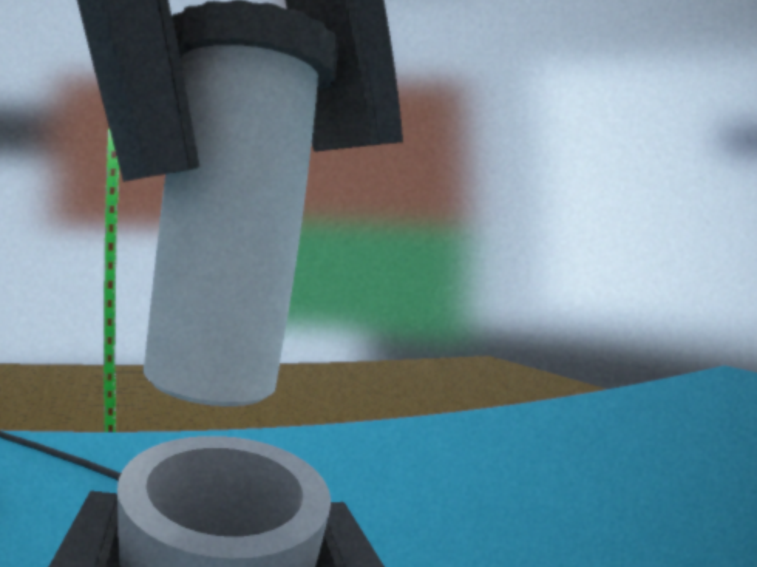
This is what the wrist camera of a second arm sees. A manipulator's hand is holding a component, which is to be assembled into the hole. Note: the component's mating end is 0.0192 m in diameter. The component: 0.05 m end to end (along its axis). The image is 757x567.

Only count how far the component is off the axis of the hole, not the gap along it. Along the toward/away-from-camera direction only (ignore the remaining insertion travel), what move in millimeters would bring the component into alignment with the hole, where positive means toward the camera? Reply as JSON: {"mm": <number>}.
{"mm": 5.9}
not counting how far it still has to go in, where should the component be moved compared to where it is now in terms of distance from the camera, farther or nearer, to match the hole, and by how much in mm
nearer, 5.9 mm
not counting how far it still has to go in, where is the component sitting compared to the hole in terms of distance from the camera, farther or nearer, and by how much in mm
farther, 5.9 mm
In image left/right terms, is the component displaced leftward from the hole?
Yes
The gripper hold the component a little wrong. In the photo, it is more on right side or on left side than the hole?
Left side
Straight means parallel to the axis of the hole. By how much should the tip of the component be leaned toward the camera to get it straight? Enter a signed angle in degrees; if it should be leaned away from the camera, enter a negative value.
-3.3°
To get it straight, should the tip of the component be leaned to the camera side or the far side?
Lean it 3.3° to the far side.
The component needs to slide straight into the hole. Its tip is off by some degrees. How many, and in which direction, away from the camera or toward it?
3.3 degrees, toward the camera.
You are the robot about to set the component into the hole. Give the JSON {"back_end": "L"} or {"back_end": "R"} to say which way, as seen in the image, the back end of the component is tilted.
{"back_end": "R"}
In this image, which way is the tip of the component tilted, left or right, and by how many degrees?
Left, 3.6 degrees
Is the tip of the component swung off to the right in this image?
No.
